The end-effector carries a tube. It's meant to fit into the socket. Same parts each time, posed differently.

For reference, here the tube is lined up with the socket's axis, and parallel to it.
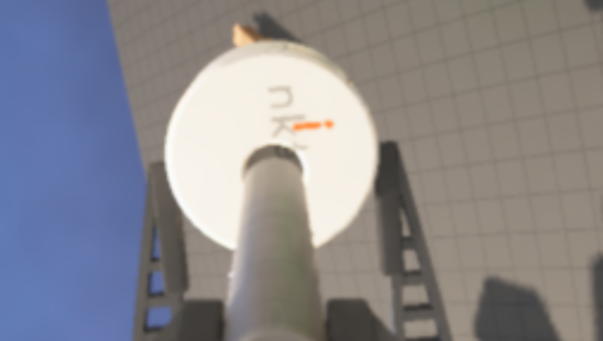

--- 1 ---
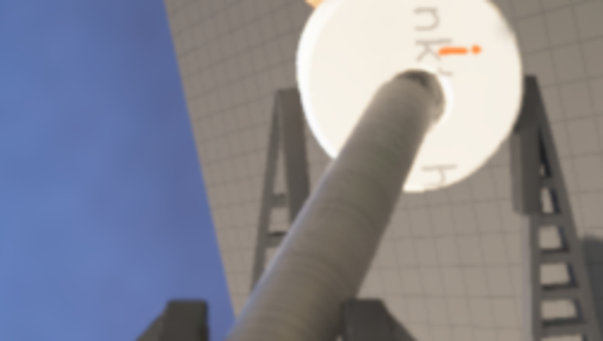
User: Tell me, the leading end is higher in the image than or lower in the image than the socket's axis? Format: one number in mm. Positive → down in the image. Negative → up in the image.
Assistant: 0.2
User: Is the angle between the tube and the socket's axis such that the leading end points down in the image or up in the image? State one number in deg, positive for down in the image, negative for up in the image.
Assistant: -15
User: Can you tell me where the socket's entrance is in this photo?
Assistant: [417, 100]
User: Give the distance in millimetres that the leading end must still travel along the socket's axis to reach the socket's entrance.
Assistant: Hard to tell when looking along the axis: about 4 to 26 mm. A look from the side would help.

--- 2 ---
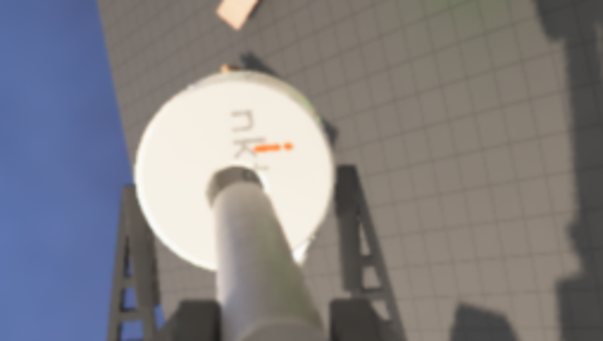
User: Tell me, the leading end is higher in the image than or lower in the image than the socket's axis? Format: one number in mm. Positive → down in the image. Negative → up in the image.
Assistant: -0.8
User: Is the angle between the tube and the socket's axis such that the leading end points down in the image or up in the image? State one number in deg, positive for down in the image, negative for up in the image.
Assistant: 1
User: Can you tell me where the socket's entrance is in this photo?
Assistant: [237, 193]
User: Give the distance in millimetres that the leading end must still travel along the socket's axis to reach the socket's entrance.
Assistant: Hard to tell when looking along the axis: about 19 to 44 mm. A look from the side would help.

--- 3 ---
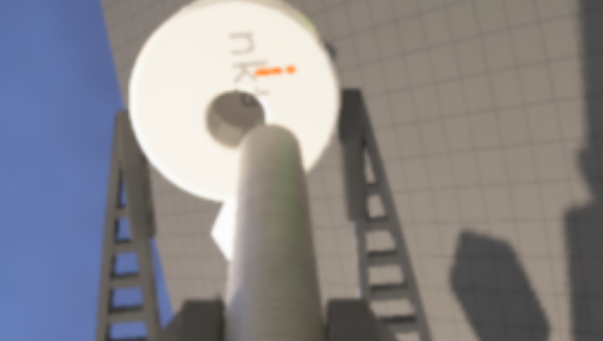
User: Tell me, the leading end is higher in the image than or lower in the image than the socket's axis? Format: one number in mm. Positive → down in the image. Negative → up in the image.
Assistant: 3.9
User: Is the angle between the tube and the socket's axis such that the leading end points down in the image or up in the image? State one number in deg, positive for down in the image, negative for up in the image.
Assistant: -4
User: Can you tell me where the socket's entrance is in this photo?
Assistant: [236, 119]
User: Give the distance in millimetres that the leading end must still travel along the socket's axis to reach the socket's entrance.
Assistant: Hard to tell when looking along the axis: about 13 to 37 mm. A look from the side would help.

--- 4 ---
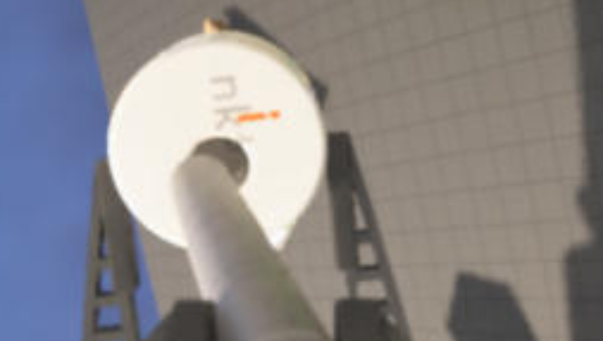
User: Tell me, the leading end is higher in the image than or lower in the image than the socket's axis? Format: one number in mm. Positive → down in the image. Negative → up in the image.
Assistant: 2.0
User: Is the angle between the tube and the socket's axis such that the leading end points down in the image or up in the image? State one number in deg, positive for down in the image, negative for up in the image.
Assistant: -1
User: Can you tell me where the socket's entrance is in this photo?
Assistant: [219, 167]
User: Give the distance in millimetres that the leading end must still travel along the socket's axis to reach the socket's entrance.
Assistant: Hard to tell when looking along the axis: about 2 to 25 mm. A look from the side would help.
